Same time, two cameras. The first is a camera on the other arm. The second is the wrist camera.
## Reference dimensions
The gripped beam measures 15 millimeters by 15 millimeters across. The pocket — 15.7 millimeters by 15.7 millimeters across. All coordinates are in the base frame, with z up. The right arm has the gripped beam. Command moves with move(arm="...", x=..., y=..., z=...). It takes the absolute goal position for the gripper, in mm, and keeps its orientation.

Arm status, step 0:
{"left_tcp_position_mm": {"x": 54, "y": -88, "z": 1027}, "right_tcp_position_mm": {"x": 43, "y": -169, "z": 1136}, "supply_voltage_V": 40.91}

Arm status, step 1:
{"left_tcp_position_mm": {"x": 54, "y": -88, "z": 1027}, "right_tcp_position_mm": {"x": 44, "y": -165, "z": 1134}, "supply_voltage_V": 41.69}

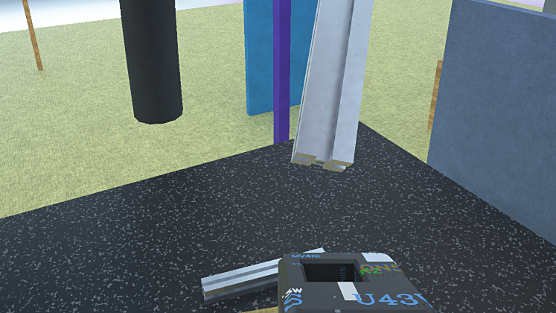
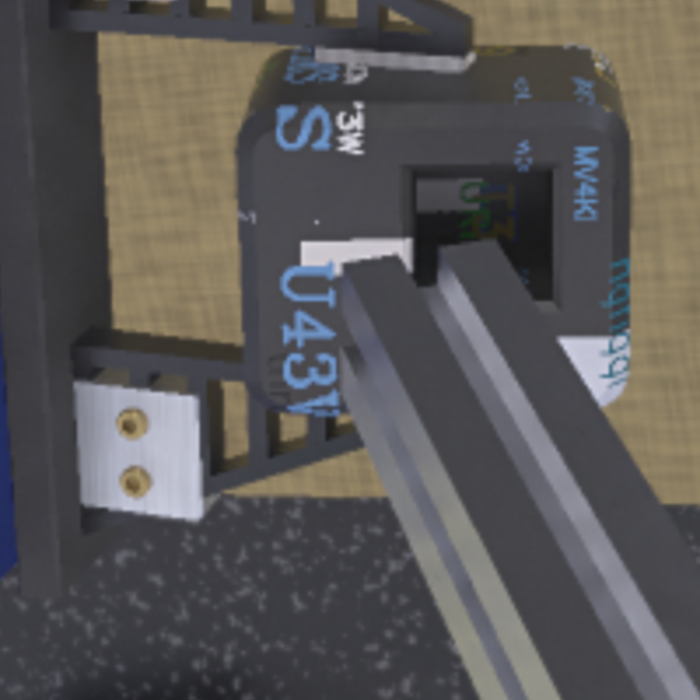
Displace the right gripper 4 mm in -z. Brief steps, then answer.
Now at {"x": 44, "y": -165, "z": 1134}
Move by {"x": 0, "y": 0, "z": -4}
x: 44 + 0 = 44
y: -165 + 0 = -165
z: 1134 - 4 = 1130
Answer: move(arm="right", x=44, y=-165, z=1130)
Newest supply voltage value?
41.69 V
